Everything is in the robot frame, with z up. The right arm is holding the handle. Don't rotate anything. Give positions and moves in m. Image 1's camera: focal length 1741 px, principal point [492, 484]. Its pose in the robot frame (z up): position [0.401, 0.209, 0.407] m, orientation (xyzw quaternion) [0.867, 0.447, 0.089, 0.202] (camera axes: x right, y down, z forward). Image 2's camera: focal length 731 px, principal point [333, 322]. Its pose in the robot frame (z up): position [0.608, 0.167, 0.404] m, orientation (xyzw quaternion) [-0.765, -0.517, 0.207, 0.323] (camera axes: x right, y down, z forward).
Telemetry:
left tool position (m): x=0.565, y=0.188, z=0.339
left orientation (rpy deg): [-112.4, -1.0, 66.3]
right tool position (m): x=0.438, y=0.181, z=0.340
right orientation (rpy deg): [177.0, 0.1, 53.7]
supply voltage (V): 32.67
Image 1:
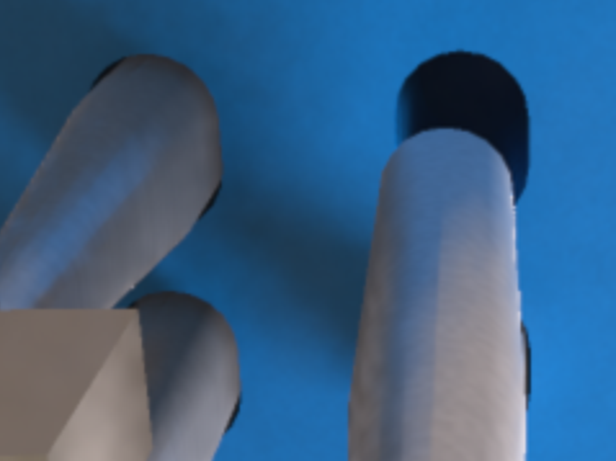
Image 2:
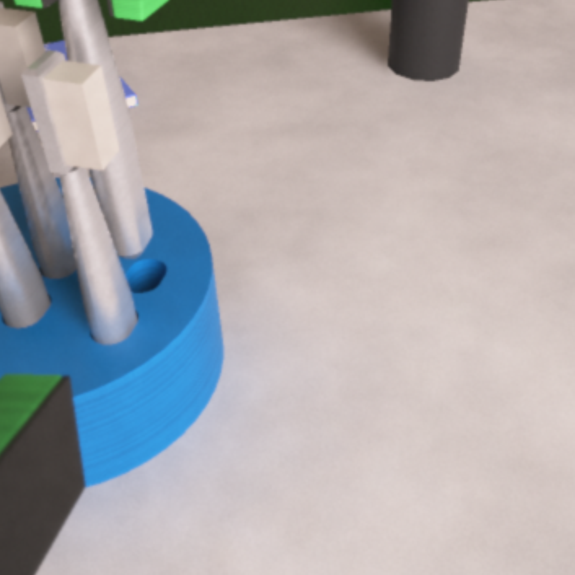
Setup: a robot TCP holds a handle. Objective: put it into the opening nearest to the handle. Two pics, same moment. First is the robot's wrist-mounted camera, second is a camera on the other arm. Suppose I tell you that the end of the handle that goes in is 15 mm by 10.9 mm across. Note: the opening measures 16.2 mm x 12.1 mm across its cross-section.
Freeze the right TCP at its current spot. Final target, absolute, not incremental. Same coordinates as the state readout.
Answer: x=0.438, y=0.181, z=0.340
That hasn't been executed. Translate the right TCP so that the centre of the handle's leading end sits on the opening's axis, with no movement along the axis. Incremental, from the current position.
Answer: x=-0.001, y=0.002, z=0.000
